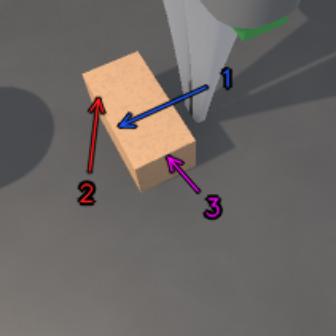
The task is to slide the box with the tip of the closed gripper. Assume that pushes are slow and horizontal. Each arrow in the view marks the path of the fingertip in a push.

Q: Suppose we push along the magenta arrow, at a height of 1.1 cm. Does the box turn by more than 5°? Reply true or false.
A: false
